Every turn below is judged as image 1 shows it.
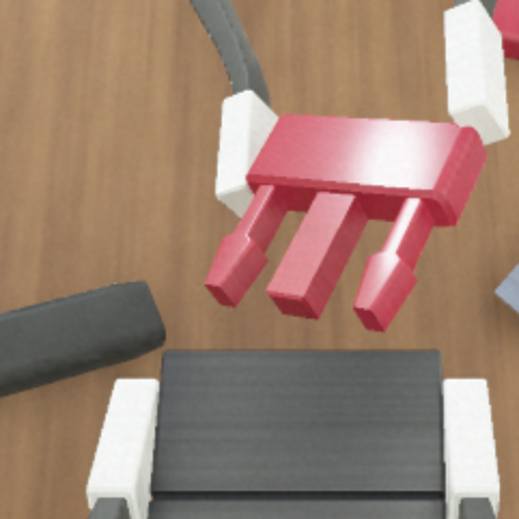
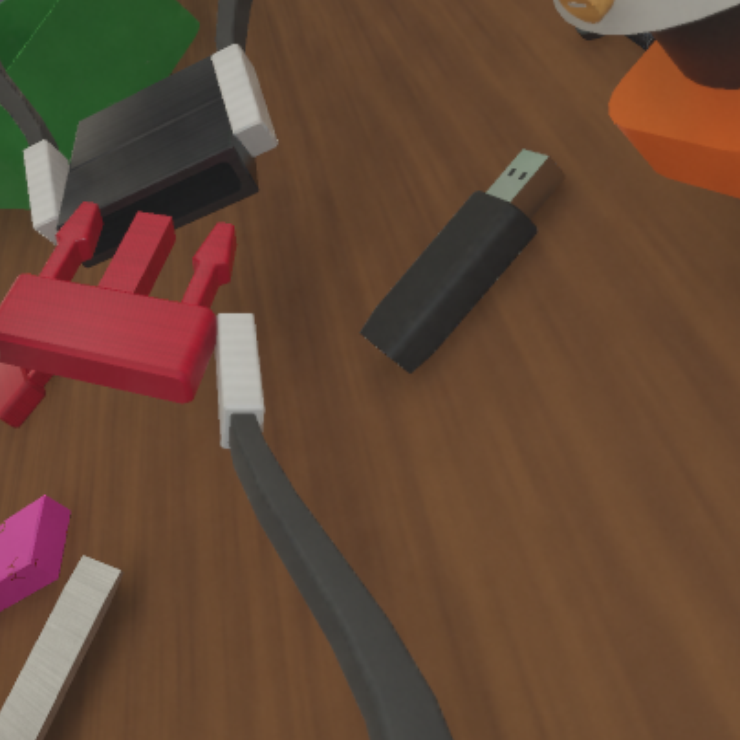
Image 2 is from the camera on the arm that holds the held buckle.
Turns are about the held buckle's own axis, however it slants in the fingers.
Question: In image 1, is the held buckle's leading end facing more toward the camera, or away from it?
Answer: toward
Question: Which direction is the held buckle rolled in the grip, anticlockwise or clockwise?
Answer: clockwise
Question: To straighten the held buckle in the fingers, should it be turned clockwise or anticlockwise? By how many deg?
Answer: anticlockwise, 8.9°
